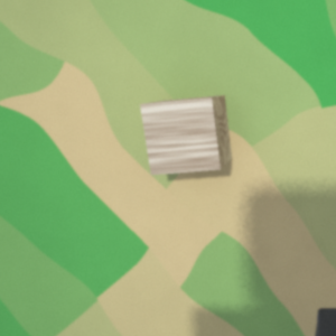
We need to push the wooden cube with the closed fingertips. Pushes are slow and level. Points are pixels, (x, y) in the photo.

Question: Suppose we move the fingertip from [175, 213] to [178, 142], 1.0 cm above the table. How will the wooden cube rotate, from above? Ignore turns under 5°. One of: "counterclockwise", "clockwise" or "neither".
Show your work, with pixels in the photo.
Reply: In the photo, it goes mostly up.
The center of mass is at [189, 133]. Projected to the push's height, it's at [193, 131].
The push's line passes left of the center of mass.
Pushing up, left of the center of mass, turns it clockwise.
Answer: clockwise
